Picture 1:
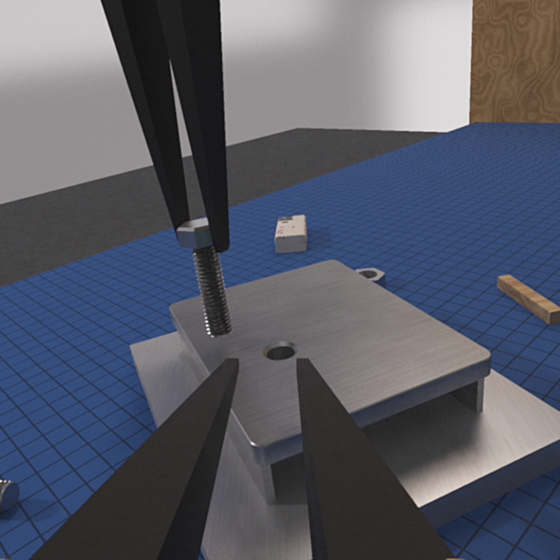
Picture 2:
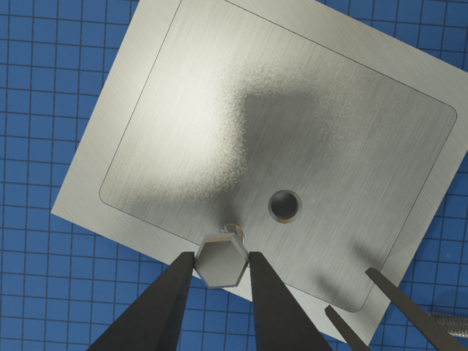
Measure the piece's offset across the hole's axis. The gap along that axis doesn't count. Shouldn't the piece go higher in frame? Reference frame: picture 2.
Yes
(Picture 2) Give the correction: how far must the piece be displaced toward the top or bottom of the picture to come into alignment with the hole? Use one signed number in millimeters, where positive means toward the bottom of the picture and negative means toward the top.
-10.3 mm
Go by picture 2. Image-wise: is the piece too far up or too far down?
Too far down
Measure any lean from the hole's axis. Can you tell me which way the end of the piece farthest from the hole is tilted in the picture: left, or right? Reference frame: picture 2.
Left
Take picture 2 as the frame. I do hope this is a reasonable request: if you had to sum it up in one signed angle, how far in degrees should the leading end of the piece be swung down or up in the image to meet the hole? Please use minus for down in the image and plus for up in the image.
+3°
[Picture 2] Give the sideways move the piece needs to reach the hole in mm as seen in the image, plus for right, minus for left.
+21.4 mm
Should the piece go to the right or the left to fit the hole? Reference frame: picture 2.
It should go to the right.
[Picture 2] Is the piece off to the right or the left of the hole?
It's off to the left.
